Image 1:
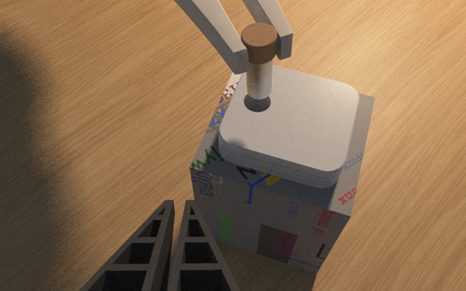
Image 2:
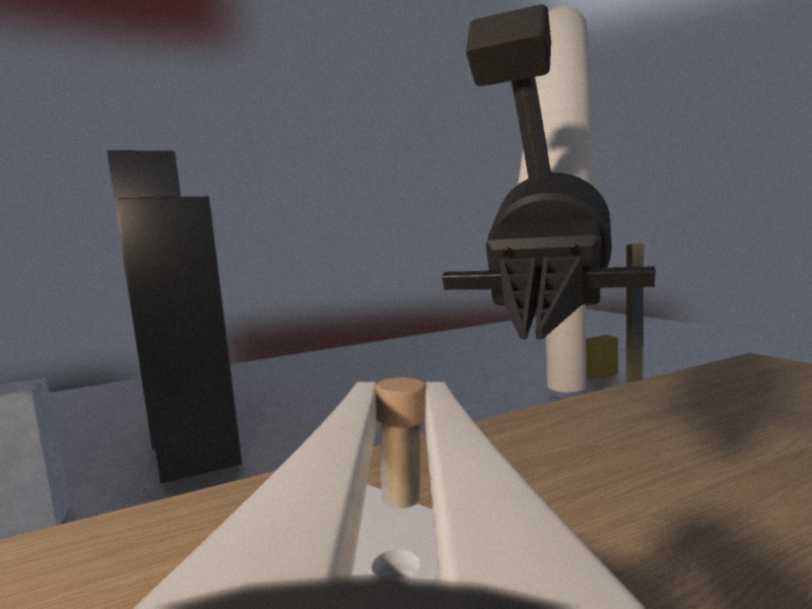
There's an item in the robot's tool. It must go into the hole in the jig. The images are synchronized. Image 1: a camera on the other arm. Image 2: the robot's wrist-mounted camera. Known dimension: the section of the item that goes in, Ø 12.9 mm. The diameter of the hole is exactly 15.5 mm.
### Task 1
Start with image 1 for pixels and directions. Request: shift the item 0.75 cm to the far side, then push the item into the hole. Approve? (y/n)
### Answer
No. Tilt the item's back end 3.6° right, pivoting on its tip. Then make that move, and slide it straight in.
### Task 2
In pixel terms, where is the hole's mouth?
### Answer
[257, 101]
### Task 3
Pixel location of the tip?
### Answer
[259, 89]
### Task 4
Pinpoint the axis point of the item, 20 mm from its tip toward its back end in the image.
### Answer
[259, 63]
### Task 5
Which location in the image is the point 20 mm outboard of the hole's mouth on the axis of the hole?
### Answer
[259, 77]
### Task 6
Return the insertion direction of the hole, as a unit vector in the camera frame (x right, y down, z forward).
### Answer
[0.00, 0.54, 0.84]
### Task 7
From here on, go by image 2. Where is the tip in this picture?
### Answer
[401, 497]
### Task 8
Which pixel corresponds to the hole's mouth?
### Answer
[395, 564]
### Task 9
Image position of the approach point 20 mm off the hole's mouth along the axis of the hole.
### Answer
[391, 507]
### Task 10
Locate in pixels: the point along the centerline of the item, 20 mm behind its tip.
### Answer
[400, 440]
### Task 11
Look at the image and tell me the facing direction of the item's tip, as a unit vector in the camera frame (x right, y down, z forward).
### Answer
[0.00, 0.99, 0.16]
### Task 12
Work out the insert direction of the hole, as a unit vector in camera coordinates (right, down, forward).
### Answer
[0.07, 0.99, 0.15]
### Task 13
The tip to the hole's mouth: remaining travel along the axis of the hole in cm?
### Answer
1.93 cm
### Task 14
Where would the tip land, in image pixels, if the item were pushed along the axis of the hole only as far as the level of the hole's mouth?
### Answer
[404, 550]
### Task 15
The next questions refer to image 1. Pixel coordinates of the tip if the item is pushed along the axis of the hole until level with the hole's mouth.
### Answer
[257, 111]
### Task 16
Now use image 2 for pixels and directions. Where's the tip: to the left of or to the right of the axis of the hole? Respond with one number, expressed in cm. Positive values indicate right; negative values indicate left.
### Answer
0.34
